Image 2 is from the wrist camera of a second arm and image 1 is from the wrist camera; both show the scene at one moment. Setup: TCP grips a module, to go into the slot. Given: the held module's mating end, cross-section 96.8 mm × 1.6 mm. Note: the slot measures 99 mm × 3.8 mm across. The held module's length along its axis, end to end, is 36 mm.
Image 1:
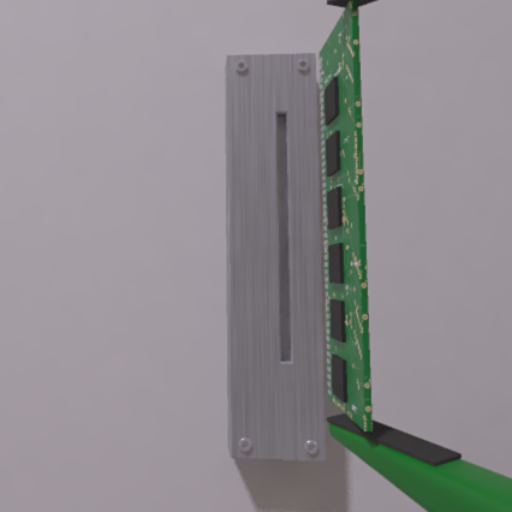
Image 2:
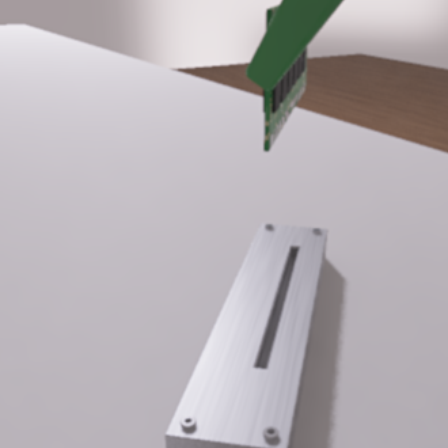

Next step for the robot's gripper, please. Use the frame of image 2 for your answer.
It's lined up and straight, so push it straight in.
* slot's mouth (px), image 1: [284, 234]
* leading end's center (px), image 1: [326, 220]
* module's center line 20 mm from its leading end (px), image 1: [343, 213]
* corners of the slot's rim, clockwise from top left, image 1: [277, 114], [286, 114], [291, 360], [281, 360]
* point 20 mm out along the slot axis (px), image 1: [292, 231]
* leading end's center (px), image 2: [288, 114]
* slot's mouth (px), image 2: [281, 296]
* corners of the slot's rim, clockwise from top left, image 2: [291, 246], [299, 247], [266, 367], [255, 366]
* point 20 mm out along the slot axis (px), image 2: [282, 252]
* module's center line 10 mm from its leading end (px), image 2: [289, 84]
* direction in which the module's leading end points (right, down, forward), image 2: [-0.02, 0.87, 0.48]
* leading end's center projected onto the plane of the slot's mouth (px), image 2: [281, 296]
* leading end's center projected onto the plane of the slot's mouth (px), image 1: [285, 235]
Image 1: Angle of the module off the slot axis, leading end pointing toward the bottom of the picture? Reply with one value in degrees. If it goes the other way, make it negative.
0
